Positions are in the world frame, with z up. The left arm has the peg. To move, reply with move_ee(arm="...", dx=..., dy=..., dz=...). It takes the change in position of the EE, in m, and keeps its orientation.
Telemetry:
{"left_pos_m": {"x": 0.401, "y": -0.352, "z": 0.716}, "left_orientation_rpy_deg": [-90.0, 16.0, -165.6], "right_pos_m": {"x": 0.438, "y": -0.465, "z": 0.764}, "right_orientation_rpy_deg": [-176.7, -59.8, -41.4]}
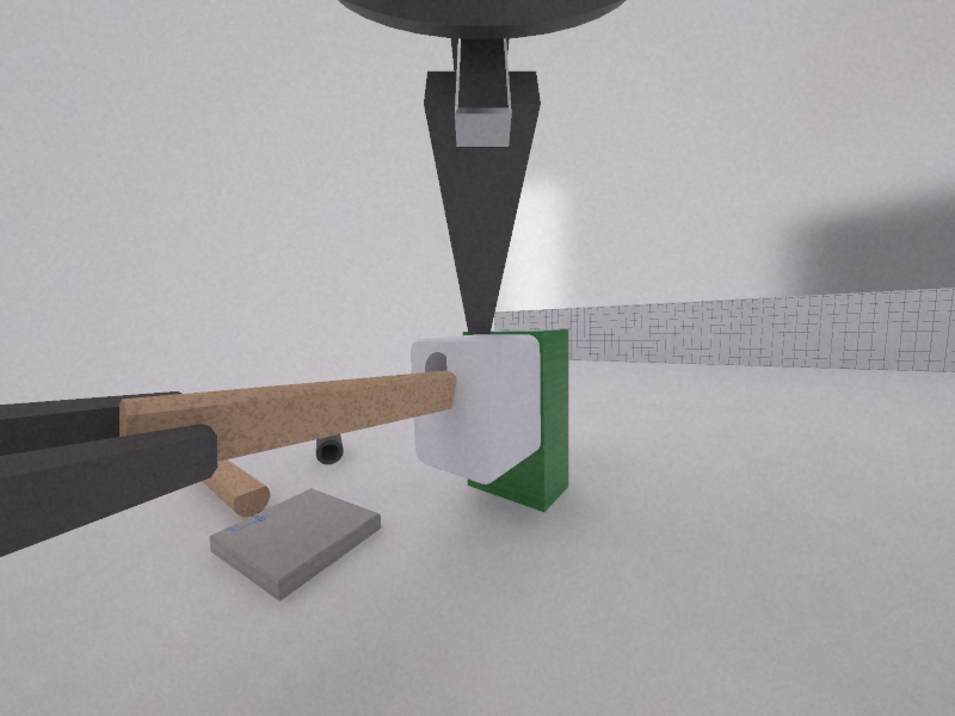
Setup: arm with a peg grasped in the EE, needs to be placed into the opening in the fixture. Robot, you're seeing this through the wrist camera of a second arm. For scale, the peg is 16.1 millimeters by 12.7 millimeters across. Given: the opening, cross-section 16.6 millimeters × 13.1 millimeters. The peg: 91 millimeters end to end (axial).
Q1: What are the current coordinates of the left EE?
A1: {"x": 0.401, "y": -0.352, "z": 0.716}
